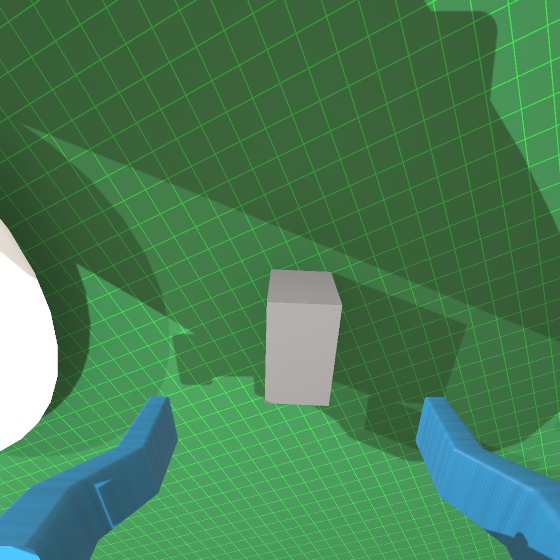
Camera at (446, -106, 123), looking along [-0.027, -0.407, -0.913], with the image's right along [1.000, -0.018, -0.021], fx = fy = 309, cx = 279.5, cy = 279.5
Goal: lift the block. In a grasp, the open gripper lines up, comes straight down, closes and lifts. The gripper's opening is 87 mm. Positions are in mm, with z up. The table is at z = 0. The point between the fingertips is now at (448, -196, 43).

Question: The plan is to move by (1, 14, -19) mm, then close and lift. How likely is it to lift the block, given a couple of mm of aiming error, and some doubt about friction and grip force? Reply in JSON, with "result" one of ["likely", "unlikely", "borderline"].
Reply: {"result": "likely"}

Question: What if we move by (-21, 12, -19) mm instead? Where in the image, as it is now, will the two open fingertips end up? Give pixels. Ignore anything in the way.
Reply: (133, 359) and (352, 359)

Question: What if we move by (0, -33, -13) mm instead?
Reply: (195, 450) and (395, 451)

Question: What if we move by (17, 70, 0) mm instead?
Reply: (196, 227) and (532, 223)
